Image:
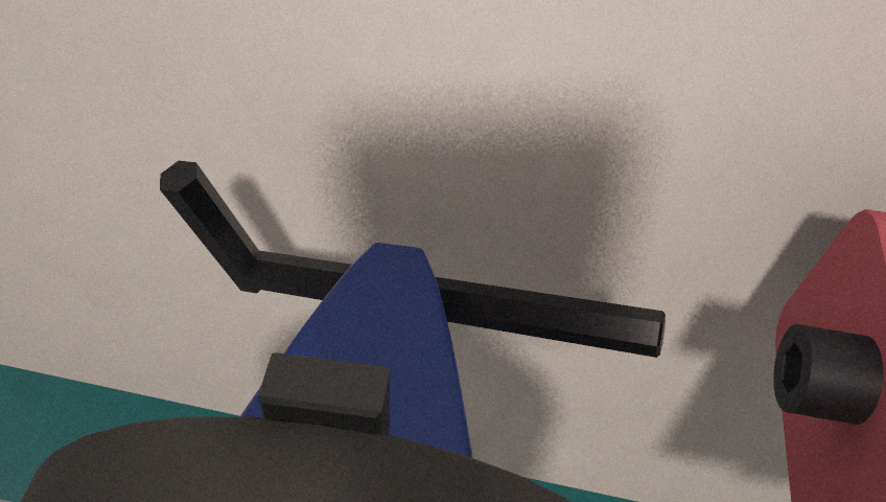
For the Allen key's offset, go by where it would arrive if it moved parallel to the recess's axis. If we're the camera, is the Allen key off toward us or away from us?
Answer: away from us
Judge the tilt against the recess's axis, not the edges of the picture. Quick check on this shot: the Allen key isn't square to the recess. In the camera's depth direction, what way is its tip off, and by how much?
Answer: Toward the camera, 17°
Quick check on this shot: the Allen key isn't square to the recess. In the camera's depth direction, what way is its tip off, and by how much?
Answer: Toward the camera, 17°
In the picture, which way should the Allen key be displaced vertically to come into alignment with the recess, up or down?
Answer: Down
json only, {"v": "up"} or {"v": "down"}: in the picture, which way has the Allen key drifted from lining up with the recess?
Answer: {"v": "up"}
